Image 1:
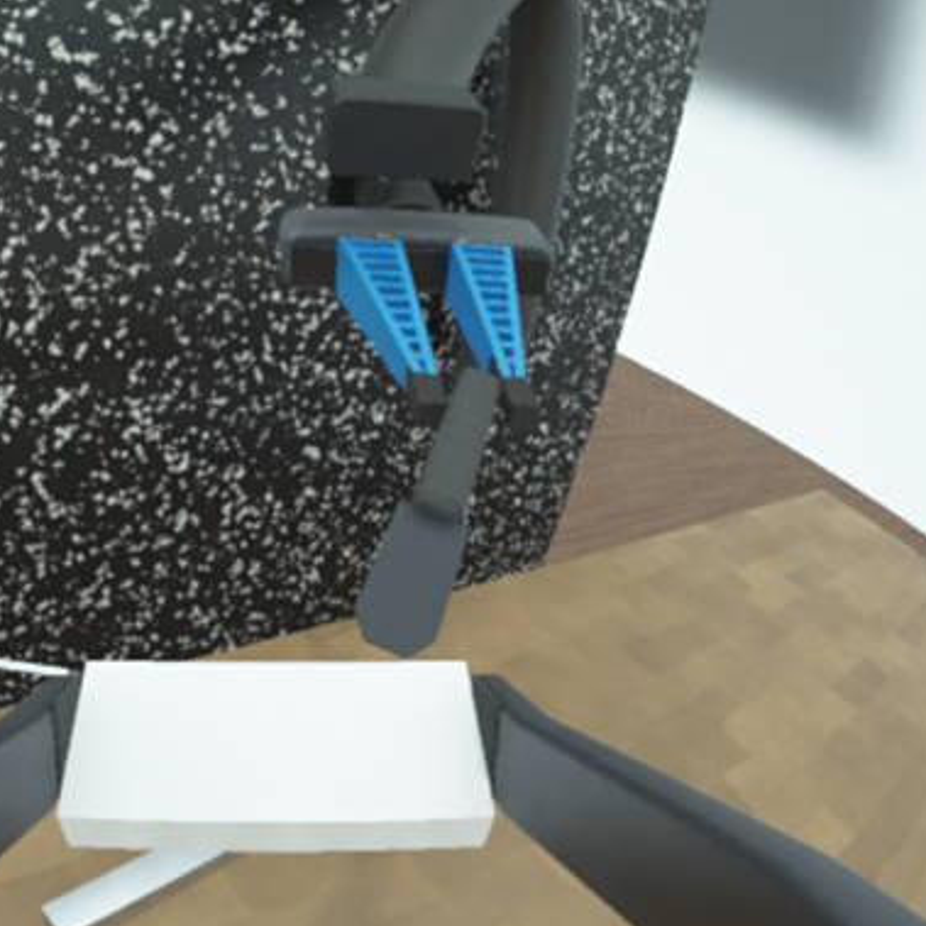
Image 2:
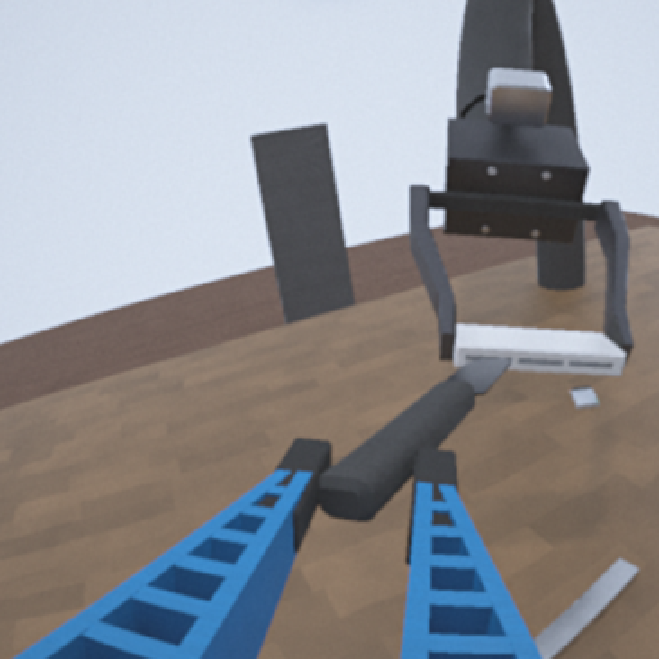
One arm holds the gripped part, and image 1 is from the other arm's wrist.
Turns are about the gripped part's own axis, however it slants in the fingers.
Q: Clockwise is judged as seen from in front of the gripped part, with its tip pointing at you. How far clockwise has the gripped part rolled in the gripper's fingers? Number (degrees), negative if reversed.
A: 12
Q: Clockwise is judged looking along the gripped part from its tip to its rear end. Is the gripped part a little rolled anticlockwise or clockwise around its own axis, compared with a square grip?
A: clockwise
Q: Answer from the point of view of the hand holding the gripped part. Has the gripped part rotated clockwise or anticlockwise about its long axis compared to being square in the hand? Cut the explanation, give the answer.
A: anticlockwise
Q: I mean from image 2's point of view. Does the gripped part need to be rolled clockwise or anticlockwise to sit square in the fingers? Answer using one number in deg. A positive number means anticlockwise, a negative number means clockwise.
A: -12
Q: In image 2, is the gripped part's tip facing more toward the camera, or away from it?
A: away
